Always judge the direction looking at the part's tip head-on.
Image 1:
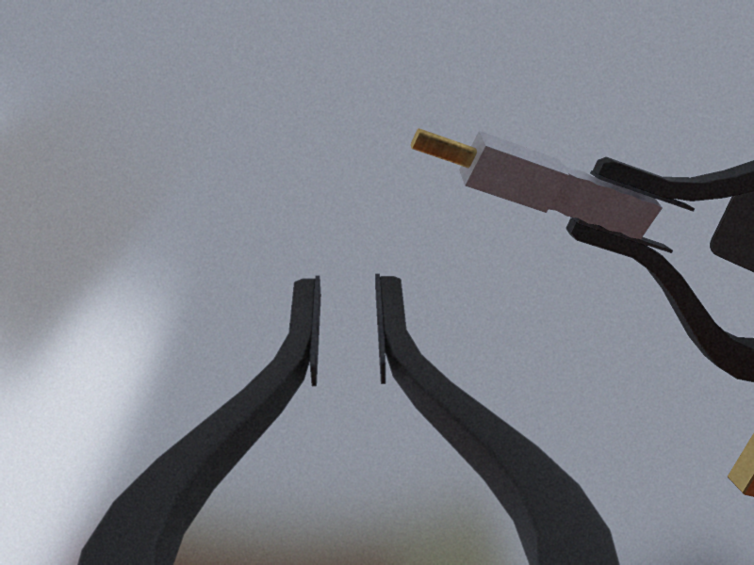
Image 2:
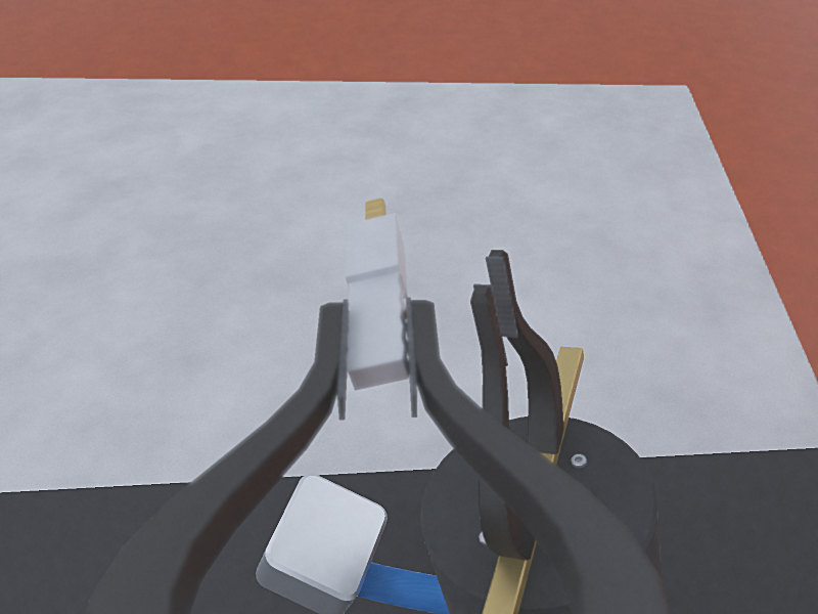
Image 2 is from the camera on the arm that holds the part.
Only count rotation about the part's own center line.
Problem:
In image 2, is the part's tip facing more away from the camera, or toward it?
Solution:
away

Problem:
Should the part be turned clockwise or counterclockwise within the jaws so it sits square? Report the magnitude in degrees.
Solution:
counterclockwise, 13 degrees
